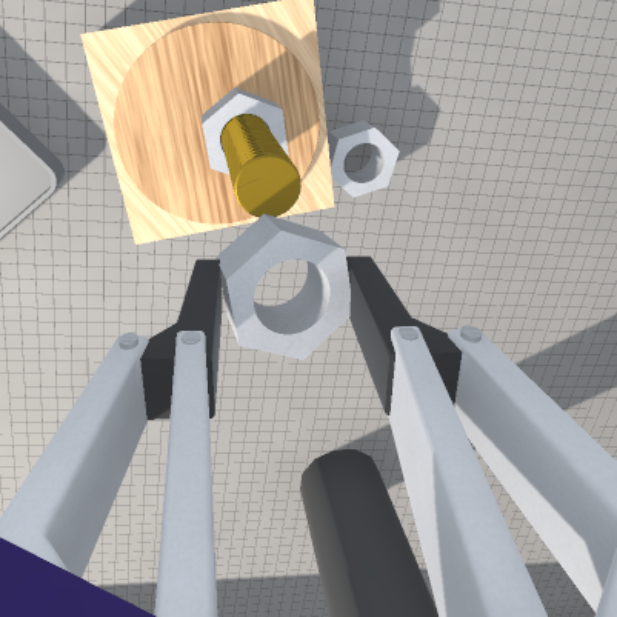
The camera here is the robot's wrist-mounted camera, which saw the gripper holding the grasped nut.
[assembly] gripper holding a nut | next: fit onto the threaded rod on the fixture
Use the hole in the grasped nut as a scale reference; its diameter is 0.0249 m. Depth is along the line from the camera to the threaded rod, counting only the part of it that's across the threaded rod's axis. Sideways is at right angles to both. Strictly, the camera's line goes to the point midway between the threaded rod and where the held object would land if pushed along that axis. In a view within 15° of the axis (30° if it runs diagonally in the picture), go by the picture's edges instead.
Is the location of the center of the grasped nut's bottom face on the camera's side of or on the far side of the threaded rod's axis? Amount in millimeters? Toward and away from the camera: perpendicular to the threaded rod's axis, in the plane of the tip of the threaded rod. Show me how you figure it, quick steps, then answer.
Leading end at (274, 272), threaded rod at (268, 187)
Gap along the axis ≈ 4.0 mm
Pushed straight on, it lands at (272, 267)
Its miss has a component of 75.5 px away from the camera
Scale that way ≈ 2.57 px/mm
Offset = 75.5 / 2.57 = 29.4 mm
So: far side, 29.4 mm

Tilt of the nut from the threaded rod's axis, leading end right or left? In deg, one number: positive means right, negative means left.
-9
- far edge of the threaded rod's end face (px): (278, 215)
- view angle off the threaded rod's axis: 22 degrees
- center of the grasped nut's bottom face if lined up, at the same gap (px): (270, 192)
